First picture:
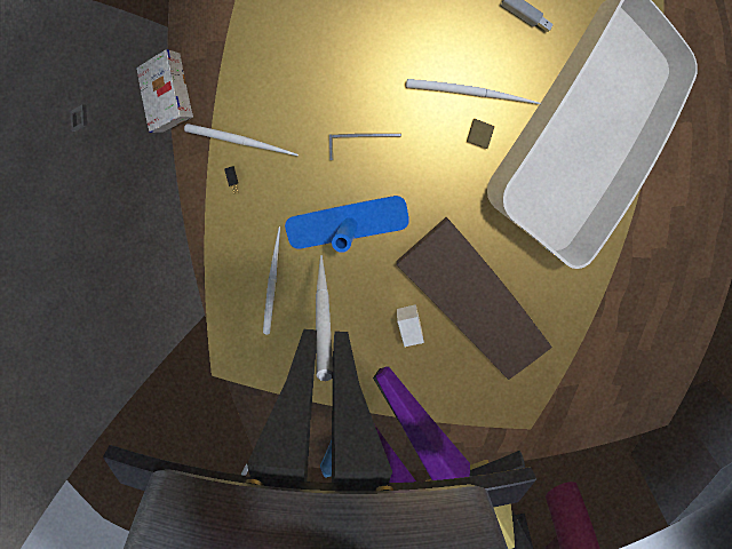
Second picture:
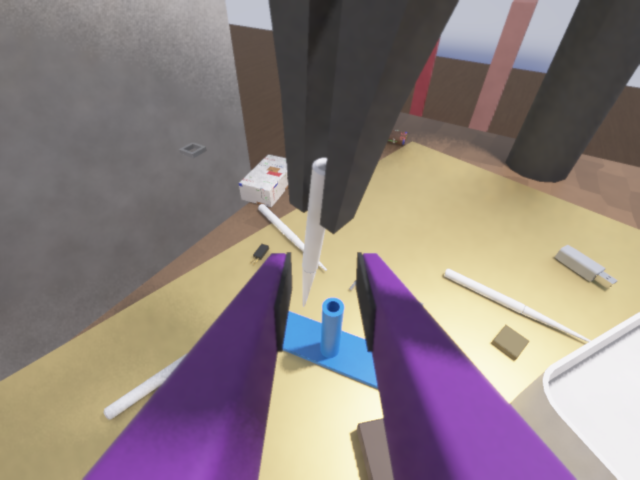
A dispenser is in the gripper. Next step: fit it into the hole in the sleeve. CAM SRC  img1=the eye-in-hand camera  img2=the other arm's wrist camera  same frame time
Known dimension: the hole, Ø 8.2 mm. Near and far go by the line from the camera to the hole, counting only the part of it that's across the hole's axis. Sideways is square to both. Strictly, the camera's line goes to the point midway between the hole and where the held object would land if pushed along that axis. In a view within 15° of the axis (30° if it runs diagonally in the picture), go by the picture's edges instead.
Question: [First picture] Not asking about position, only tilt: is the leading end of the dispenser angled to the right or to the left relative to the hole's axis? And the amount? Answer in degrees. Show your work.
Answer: Leading end at (321, 256)
50 mm back along its center line: (322, 295)
If it were straight, that would be at (304, 284)
The difference has a component of 20.4 px to the right
At about 1.73 px/mm, that's 20.4 / 1.73 = 11.8 mm
Its tail end leans asin(11.8 / 50) = 14° that way, so its leading end points to the left
Answer: 14° left
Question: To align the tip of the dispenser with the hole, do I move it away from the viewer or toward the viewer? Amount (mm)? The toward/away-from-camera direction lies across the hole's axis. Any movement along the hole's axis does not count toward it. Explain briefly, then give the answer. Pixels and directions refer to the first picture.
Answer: The first picture: leading end at (321, 256), hole at (341, 243)
The second picture: leading end at (303, 305), hole at (333, 306)
Let g be the gap along the axis, d the offset away from the first picture's camera, and s the offset to the right in the first picture
s ≈ -8.2 mm
In the first picture it looks 14.3 mm out along the axis: 0.32 g + 0.95 d + 0.05 s = 14.3
In the second picture it looks -1.1 mm out along the axis: 0.57 g - 0.45 d - 0.69 s = -1.1
Solving: g = 0.3 mm, d = 15.4 mm
Answer: 15.4 mm toward
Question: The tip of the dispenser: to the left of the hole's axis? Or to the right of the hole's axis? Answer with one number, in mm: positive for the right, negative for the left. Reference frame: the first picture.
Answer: -8.2
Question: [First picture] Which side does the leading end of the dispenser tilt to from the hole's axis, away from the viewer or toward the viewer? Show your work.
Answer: Leading end at (321, 256)
50 mm back along its center line: (322, 295)
If it were straight, that would be at (304, 284)
The difference has a component of 2.2 px away from the viewer
At about 1.53 px/mm, that's 2.2 / 1.53 = 1.4 mm
Its tail end leans asin(1.4 / 50) = 2° that way, so its leading end points toward the viewer
Answer: Toward
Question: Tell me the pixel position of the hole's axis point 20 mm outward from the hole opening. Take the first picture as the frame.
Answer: (337, 252)
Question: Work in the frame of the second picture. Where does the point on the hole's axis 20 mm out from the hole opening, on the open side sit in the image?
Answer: (334, 285)
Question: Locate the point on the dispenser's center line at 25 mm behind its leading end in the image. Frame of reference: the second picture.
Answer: (306, 288)
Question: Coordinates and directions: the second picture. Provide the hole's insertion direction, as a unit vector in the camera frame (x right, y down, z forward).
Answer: [-0.02, 0.74, 0.68]
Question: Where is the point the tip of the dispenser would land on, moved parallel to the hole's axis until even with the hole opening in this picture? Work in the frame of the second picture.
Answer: (303, 306)
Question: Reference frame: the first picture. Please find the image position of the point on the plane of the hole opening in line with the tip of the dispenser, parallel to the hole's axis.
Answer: (321, 255)
